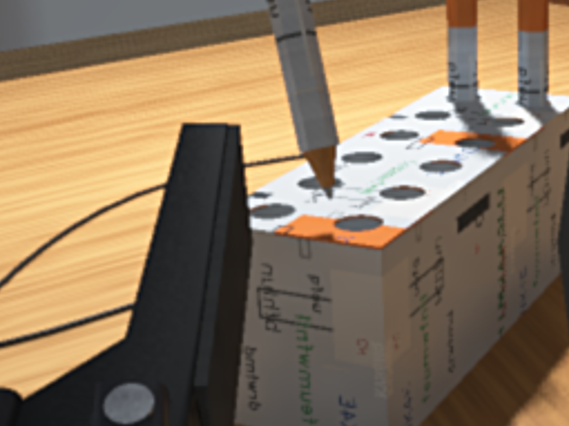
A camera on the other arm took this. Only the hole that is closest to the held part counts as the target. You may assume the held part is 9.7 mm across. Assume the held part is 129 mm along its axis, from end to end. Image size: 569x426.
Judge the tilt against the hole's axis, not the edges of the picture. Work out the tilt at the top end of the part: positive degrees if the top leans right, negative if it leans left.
-9°
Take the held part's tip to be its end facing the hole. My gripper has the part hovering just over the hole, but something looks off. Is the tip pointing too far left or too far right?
Too far right.
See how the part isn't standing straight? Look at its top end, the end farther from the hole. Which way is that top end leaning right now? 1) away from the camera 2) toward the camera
1
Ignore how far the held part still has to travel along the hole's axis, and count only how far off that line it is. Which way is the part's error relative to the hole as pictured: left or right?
Left
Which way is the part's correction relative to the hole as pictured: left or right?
Right
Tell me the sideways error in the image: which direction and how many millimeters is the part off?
Left, 6.2 mm
